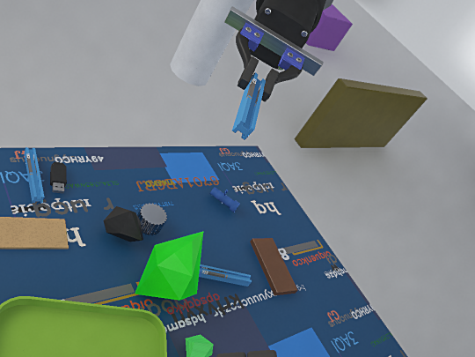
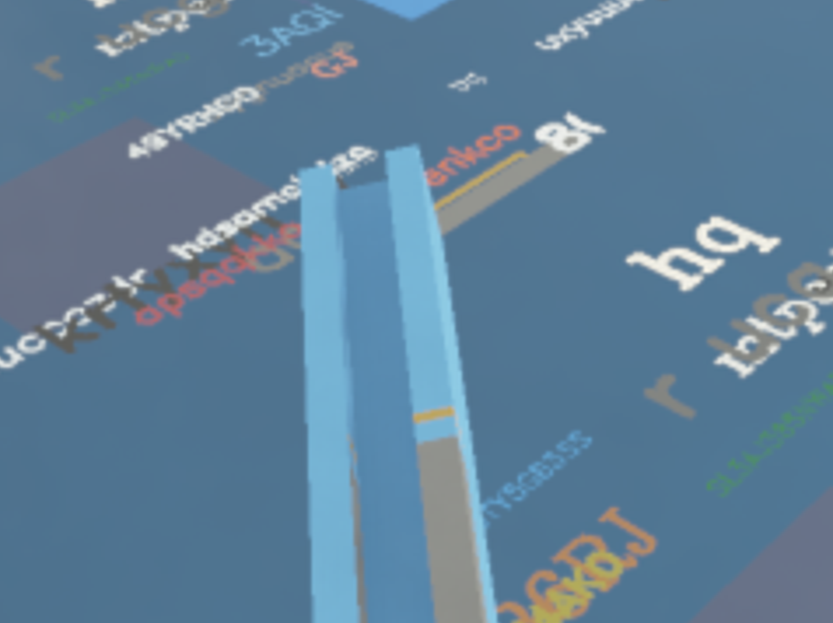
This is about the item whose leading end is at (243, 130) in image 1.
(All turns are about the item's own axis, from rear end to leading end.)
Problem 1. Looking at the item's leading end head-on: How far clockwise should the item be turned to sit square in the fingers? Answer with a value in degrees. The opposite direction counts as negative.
-10
